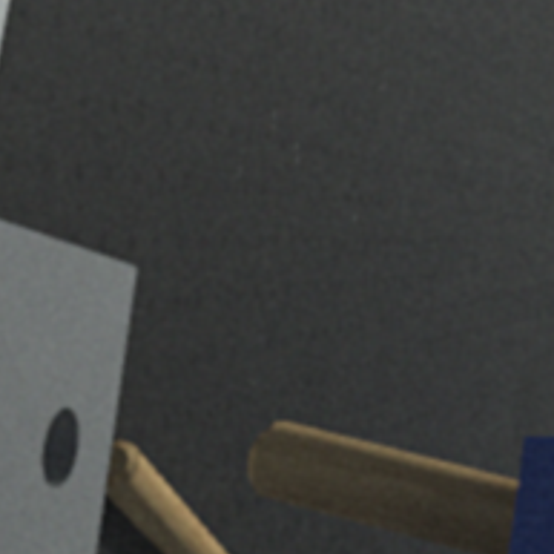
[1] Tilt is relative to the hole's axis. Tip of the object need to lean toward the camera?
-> Yes
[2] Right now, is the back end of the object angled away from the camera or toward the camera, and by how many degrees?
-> Toward the camera, 9 degrees
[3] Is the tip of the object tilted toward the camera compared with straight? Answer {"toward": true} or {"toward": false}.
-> {"toward": false}
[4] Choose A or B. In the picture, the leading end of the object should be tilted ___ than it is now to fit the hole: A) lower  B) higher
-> A
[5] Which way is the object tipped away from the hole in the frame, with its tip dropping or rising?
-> rising
